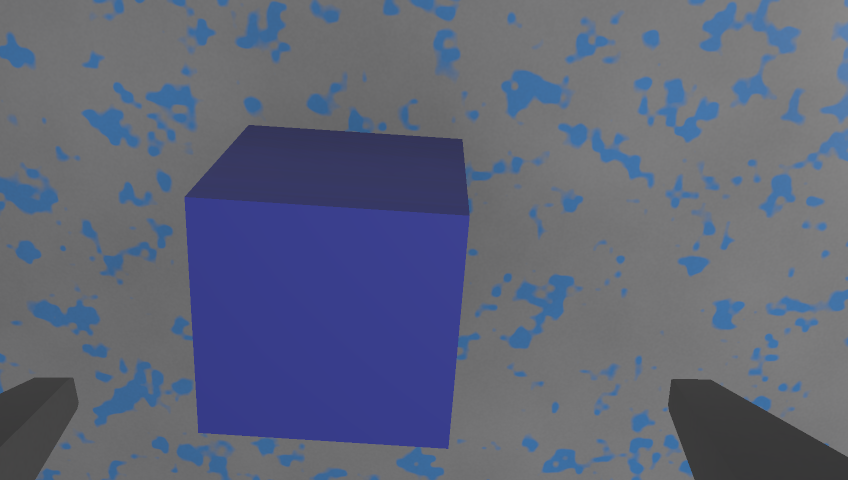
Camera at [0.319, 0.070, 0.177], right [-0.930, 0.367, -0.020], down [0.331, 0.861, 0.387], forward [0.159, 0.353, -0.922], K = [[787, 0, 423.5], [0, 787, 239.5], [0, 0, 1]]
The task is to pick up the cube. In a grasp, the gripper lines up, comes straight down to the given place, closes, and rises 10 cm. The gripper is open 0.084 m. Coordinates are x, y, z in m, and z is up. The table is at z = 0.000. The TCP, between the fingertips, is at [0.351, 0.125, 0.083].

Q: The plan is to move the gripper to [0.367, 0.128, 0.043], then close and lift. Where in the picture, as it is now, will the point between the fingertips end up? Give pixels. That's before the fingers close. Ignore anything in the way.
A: [317, 309]

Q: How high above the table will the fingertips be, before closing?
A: 0.043 m

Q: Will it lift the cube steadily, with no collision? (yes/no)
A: yes
